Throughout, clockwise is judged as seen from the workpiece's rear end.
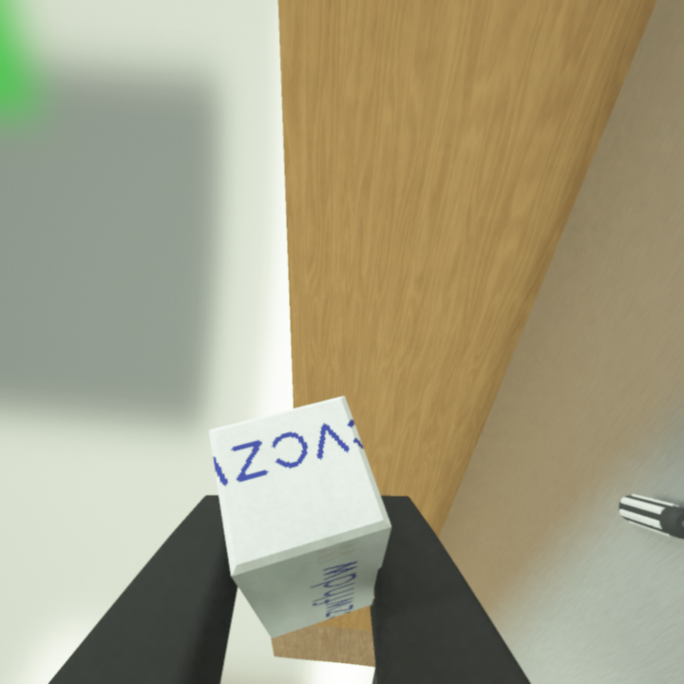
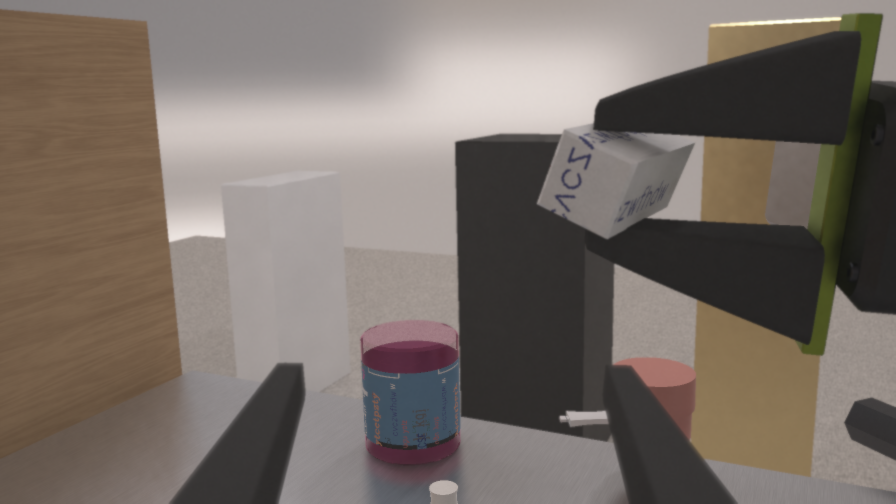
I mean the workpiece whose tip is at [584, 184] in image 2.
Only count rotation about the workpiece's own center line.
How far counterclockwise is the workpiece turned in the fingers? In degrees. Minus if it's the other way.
17.0
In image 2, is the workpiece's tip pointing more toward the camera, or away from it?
Toward
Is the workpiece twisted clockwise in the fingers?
No
